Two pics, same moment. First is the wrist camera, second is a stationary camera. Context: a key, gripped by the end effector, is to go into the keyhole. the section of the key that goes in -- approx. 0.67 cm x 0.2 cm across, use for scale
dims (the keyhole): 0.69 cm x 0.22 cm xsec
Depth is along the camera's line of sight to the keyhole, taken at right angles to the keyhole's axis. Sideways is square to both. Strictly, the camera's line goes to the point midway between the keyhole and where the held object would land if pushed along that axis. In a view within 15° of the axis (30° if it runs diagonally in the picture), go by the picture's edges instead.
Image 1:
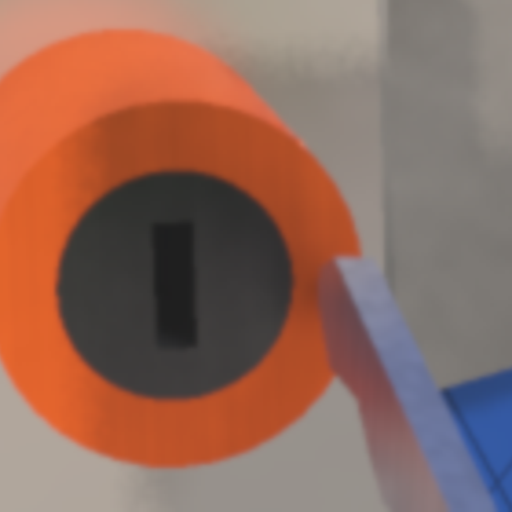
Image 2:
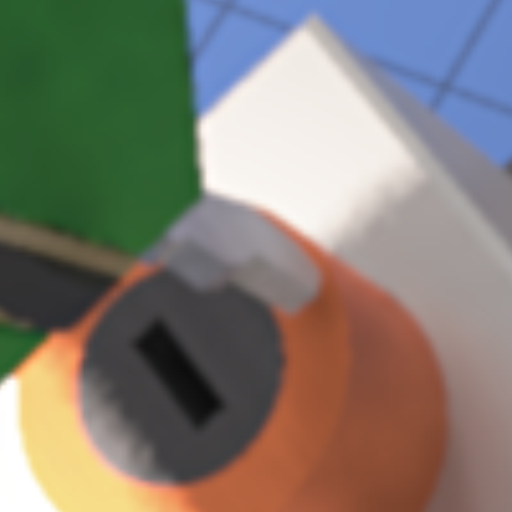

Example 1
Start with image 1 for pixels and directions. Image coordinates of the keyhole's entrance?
(174, 285)
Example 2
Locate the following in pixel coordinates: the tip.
(337, 285)
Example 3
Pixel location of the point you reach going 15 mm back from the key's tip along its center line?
(414, 458)
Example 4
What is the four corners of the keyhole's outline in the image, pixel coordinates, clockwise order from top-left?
(151, 223), (192, 221), (197, 347), (156, 349)
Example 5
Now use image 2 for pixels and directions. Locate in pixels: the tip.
(295, 270)
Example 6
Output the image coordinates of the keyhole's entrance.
(178, 374)
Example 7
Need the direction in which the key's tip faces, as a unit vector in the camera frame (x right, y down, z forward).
[0.40, 0.20, 0.90]
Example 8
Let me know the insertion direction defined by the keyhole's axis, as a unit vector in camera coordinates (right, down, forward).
[0.41, 0.35, 0.84]
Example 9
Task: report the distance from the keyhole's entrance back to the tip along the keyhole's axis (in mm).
0 mm
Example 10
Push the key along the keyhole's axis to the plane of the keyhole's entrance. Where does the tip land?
(298, 272)
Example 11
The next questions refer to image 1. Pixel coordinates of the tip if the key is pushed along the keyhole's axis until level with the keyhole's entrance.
(335, 282)
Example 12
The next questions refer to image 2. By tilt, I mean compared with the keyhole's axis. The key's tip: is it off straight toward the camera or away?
Away, by 6°.
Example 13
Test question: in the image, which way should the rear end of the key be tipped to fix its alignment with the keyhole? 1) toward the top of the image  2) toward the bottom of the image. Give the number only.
1
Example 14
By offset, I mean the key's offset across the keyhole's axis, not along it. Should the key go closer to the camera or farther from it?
Farther
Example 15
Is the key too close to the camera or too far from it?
Too close
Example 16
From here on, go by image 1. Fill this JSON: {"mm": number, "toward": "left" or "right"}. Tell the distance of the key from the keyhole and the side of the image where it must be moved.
{"mm": 9, "toward": "left"}
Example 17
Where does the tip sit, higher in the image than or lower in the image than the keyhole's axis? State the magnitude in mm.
0 mm
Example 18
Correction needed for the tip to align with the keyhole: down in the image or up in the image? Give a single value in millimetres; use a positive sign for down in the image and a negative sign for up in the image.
0
